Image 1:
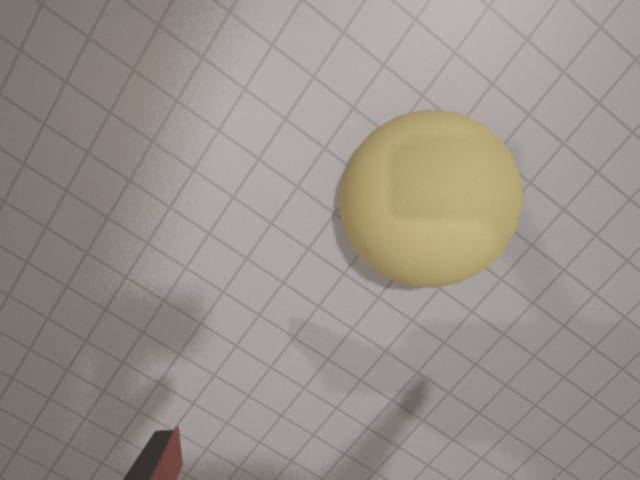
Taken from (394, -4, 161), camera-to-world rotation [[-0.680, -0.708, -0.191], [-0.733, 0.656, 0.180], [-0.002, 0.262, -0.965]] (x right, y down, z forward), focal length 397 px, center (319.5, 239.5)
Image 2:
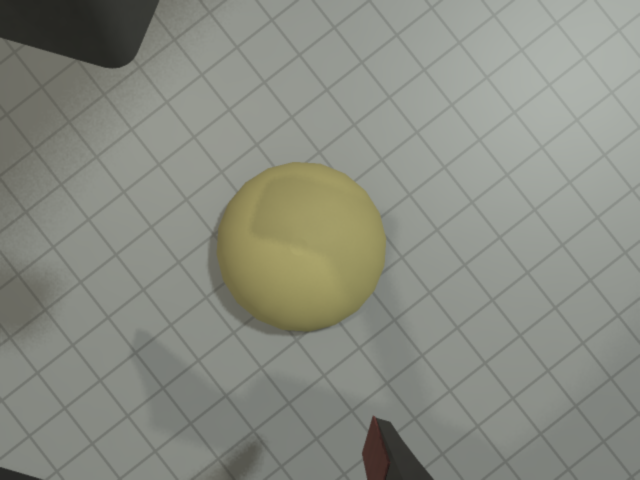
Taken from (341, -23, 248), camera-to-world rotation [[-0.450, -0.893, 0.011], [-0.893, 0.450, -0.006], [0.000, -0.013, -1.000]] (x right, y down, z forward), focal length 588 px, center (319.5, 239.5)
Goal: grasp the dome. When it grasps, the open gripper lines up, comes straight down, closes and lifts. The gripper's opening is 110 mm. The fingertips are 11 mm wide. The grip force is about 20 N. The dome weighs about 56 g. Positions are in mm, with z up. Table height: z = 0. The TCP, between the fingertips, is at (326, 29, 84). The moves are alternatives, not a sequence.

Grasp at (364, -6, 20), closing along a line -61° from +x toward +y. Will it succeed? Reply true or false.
false

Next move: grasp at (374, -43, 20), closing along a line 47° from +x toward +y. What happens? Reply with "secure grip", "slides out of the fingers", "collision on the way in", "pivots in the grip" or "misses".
misses
